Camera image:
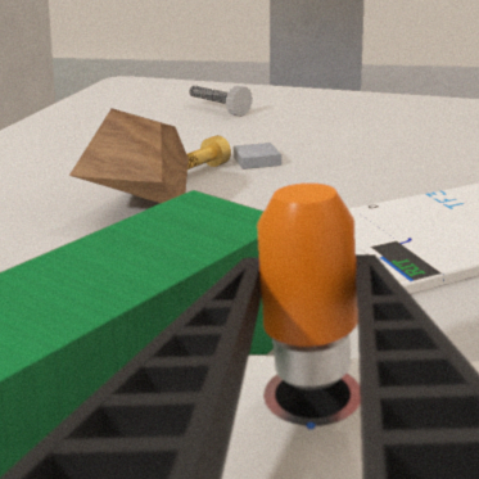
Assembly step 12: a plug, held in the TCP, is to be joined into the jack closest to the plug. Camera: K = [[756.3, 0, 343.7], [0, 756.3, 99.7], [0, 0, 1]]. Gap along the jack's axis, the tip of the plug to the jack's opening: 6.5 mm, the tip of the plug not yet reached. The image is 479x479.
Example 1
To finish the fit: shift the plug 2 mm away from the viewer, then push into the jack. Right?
No. Tilt the plug's rear end 4° to the right and 3° toward the viewer, pivoting on its tip. Then make that move, and slide it straight in.
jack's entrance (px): (312, 393)
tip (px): (313, 374)
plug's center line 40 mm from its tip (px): (306, 218)
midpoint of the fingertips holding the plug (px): (309, 269)
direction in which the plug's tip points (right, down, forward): [0.03, 0.98, 0.21]
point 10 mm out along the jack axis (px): (313, 357)
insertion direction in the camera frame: [-0.03, 0.97, 0.26]
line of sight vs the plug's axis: 58°
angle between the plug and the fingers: 89°
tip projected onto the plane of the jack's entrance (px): (312, 397)
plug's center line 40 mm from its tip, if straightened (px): (316, 221)
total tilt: 5°
